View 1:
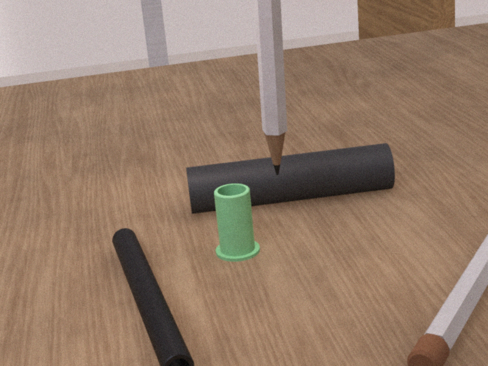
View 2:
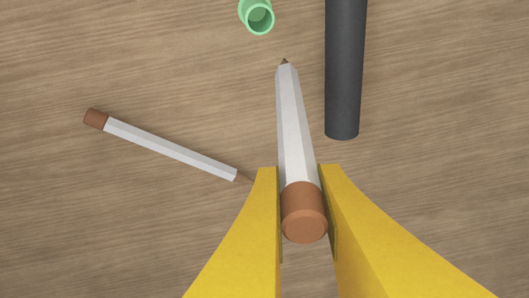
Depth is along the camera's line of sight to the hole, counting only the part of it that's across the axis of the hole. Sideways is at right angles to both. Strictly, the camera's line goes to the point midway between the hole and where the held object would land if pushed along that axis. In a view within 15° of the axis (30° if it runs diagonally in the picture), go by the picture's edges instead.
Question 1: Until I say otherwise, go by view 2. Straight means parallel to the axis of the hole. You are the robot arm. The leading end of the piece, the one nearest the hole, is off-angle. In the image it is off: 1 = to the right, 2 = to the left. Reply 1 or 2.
1
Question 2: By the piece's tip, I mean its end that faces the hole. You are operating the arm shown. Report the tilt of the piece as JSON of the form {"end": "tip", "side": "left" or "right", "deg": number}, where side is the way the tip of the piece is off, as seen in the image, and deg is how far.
{"end": "tip", "side": "right", "deg": 6.6}
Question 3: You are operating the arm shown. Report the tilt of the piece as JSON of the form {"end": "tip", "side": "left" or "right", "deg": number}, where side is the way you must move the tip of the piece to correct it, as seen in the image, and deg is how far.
{"end": "tip", "side": "left", "deg": 6.6}
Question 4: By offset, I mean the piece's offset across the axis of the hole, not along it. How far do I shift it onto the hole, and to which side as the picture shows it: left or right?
2 mm to the left
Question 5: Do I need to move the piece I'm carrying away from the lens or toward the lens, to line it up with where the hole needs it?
I need to move it toward the lens.
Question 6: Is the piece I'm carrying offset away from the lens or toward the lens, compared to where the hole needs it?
It's offset away from the lens.
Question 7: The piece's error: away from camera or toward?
Away from the camera.
